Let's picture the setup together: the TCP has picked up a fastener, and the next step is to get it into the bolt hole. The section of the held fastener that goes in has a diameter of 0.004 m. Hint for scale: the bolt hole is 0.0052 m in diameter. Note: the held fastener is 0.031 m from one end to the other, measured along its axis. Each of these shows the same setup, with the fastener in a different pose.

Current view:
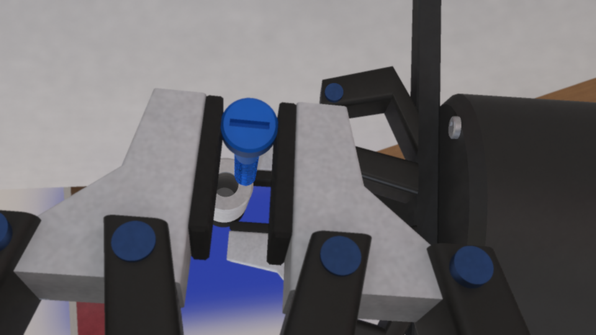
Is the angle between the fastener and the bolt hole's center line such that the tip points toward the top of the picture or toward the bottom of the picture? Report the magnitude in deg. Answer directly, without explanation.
Down, 1.8°

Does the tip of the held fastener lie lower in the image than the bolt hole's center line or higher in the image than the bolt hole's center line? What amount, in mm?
Lower, 0.3 mm

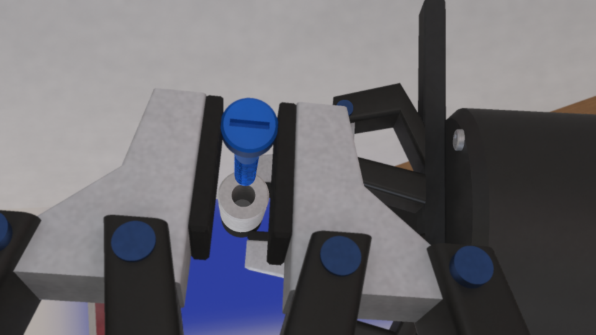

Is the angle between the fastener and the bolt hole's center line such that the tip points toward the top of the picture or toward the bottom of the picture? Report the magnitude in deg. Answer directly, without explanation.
0.0°

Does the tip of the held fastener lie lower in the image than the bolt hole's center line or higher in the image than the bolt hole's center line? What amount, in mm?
0.0 mm

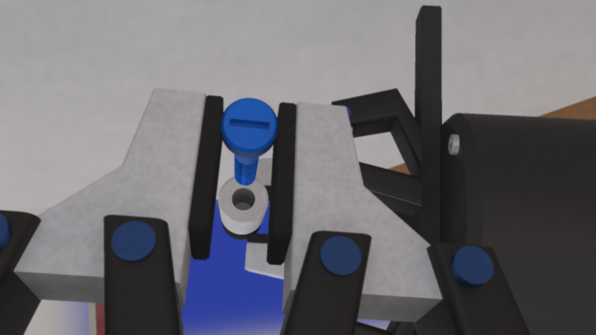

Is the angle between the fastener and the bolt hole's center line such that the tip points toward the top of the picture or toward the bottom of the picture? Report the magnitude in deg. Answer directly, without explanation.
0.0°

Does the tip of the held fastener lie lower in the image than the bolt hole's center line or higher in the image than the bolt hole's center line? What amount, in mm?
Higher, 0.3 mm

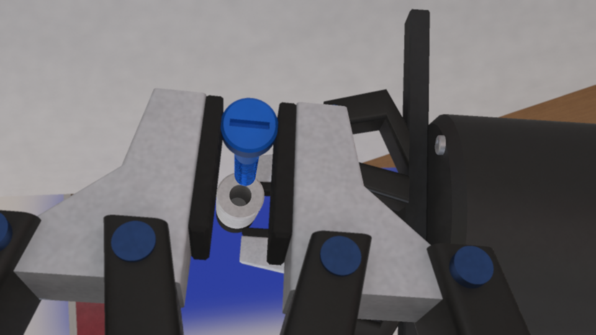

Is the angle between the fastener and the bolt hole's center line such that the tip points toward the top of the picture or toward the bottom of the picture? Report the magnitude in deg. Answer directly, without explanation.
Down, 1.1°

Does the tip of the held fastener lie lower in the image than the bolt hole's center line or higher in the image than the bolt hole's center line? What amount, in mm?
Lower, 1.0 mm

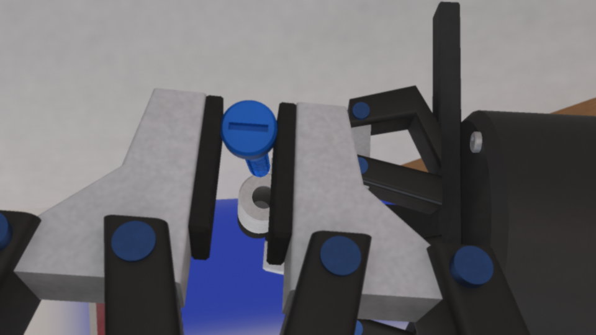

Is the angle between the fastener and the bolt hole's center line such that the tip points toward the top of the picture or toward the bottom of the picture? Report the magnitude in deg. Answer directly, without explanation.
Up, 3.8°

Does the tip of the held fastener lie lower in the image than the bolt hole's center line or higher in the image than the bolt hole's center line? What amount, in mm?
Higher, 1.9 mm

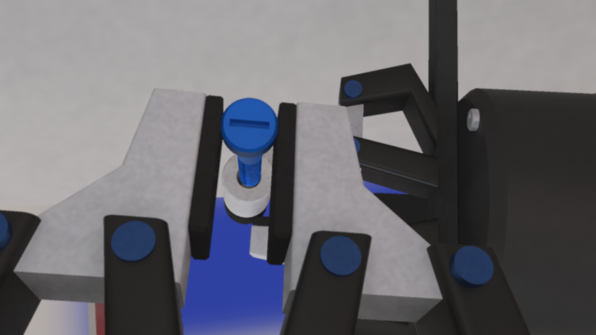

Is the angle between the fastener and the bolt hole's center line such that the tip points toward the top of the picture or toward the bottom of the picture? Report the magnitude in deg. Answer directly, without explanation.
Down, 0.2°

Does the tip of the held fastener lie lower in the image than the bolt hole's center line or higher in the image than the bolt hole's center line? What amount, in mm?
Lower, 2.9 mm

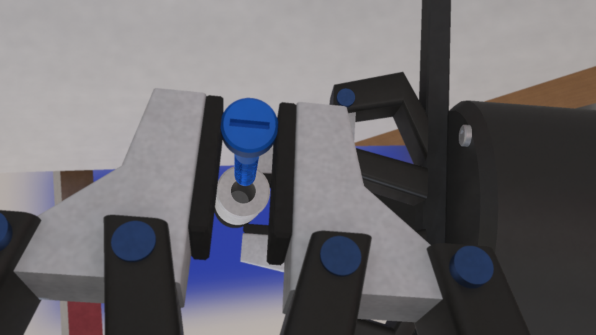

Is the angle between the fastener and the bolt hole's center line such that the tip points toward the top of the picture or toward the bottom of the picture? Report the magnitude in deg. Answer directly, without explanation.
Down, 3.5°

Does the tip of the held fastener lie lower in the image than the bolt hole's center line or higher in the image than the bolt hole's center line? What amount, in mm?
Higher, 1.0 mm

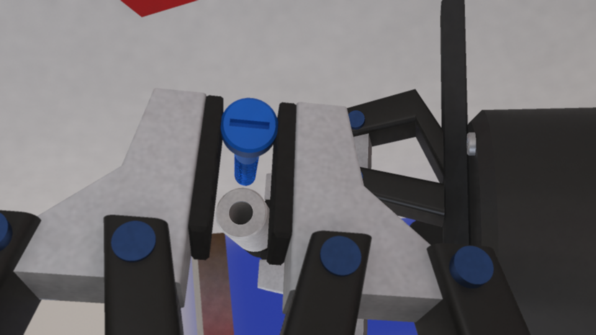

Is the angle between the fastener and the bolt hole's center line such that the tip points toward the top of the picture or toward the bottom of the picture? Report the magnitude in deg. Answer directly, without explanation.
Up, 2.7°

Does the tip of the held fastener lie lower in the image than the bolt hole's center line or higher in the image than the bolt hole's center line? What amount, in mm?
Higher, 3.2 mm
